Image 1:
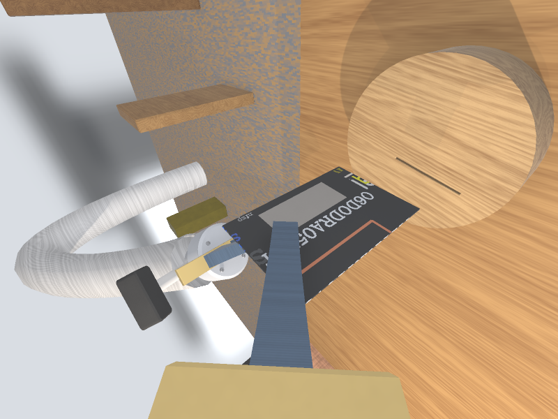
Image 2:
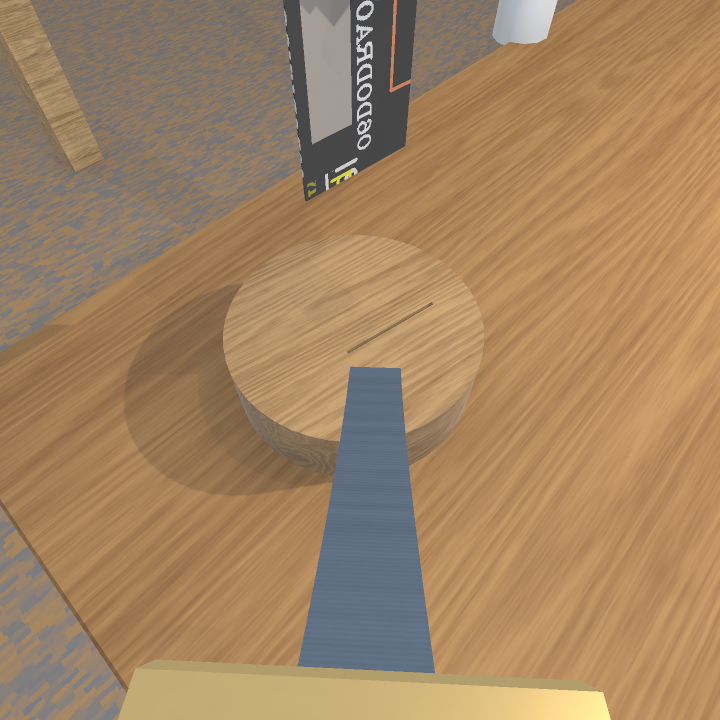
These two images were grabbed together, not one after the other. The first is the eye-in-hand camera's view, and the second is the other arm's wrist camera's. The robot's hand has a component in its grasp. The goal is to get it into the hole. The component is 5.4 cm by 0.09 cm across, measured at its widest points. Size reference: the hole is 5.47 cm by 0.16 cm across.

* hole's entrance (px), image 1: (425, 174)
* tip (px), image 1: (375, 185)
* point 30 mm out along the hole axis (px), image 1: (405, 188)
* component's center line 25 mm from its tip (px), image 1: (347, 202)
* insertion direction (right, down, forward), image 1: [0.77, -0.42, 0.48]
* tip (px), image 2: (357, 172)
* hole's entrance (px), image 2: (391, 326)
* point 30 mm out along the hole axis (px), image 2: (394, 286)
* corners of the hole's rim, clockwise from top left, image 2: (347, 350), (429, 302), (431, 304), (349, 352)
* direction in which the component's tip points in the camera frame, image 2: [0.00, 0.57, 0.82]
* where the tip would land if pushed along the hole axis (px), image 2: (358, 300)
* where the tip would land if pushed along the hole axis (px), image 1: (437, 146)
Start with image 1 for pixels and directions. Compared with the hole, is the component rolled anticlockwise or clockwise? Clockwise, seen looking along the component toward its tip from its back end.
anticlockwise
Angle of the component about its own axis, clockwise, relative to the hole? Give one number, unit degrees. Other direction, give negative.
-7
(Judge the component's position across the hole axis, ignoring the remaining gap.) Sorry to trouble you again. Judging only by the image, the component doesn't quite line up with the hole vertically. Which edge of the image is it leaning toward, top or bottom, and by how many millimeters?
Top, 24.3 mm
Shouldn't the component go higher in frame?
No
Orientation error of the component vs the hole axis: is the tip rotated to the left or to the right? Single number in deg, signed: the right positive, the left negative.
0
